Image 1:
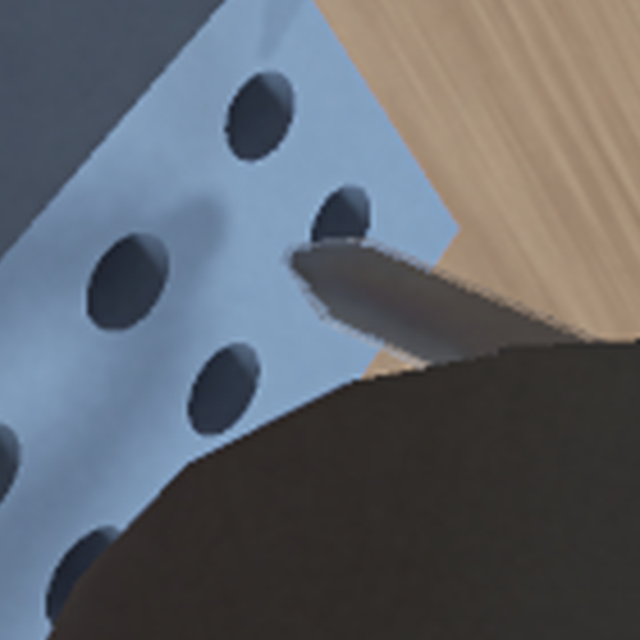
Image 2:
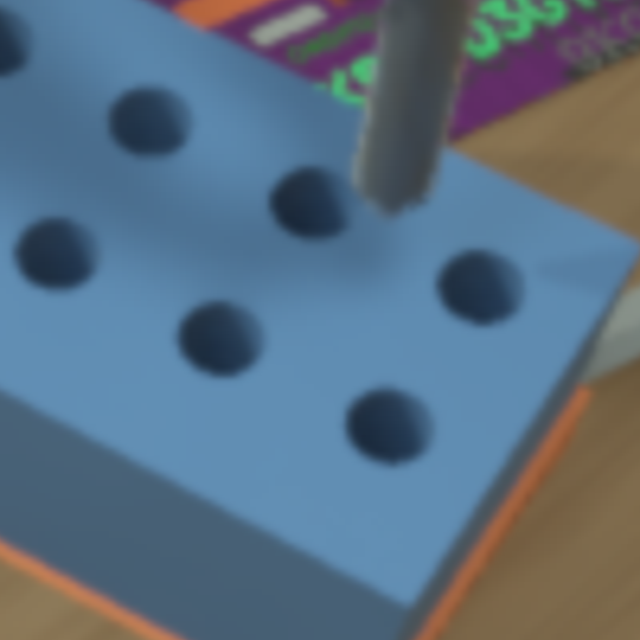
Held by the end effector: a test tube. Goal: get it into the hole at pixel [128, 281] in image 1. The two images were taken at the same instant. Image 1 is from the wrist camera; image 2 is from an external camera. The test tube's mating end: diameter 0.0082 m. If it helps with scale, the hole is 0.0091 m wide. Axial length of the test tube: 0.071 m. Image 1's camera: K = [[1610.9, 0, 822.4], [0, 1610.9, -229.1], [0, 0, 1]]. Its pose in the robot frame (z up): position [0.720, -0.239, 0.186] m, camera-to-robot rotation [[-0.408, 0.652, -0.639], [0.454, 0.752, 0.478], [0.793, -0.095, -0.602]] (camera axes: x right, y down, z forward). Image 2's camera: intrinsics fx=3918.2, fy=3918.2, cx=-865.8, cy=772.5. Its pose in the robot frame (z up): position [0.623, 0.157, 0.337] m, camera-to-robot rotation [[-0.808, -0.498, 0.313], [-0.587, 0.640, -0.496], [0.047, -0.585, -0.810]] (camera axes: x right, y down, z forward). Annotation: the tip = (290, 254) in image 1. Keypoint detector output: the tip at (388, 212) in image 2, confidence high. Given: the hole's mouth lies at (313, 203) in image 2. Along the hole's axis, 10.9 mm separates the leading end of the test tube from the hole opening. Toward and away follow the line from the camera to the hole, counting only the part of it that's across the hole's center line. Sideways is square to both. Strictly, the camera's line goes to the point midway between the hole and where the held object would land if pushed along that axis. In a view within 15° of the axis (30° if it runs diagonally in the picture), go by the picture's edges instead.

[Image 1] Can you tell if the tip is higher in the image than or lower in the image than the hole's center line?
Higher

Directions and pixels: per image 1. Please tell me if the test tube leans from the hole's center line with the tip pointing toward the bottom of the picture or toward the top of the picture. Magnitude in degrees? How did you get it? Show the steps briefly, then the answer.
Tip at (290, 254)
20 mm back along its center line: (455, 329)
If it were straight, that would be at (455, 309)
The difference has a component of 17.9 px toward the bottom of the picture
At about 12.13 px/mm, that's 17.9 / 12.13 = 1.5 mm
Its tail end leans asin(1.5 / 20) = 4° that way, so its tip points toward the top of the picture
Answer: Up, 4 deg

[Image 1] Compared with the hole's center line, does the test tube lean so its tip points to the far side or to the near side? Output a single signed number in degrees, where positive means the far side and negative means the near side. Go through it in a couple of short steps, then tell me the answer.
If it were straight, the test tube would be seen about 49° from end-on
It's seen about 53° from end-on
Its tail end leans 53 - 49 = 4° to the far side, so its tip points to the near side
Answer: -4

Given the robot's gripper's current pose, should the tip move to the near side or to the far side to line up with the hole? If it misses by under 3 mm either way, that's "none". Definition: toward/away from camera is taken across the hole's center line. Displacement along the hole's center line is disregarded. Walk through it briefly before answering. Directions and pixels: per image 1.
Image 1: tip at (290, 254), hole at (128, 281)
Image 2: tip at (388, 212), hole at (313, 203)
Let g be the gap along the axis, d the offset away from image 1's camera, and s the offset downward in image 1
s ≈ -6.8 mm
In image 1 it looks 12.1 mm out along the axis: 0.71 g + 0.71 d + 0.02 s = 12.1
In image 2 it looks 1.0 mm out along the axis: 0.54 g - 0.84 d - 0.08 s = 1.0
Solving: g = 10.8 mm, d = 6.4 mm
Answer: Near side

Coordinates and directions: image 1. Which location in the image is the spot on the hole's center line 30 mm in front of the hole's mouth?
(374, 371)

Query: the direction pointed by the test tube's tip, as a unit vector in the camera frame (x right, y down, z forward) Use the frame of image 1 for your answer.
[-0.88, -0.20, 0.43]

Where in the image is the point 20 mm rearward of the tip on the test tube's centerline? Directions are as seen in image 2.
(408, 113)

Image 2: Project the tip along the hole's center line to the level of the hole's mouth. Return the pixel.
(369, 266)

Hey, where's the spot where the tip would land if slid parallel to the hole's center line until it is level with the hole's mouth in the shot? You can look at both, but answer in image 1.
(208, 227)

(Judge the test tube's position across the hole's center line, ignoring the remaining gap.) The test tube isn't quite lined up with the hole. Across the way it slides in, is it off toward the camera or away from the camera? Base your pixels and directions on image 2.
toward

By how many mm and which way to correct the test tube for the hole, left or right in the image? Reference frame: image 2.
7.5 mm left

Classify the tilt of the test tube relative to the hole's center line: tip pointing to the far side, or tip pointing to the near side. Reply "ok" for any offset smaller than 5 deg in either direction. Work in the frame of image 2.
ok

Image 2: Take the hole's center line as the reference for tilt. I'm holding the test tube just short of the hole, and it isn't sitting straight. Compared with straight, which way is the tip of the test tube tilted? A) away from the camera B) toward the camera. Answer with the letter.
A
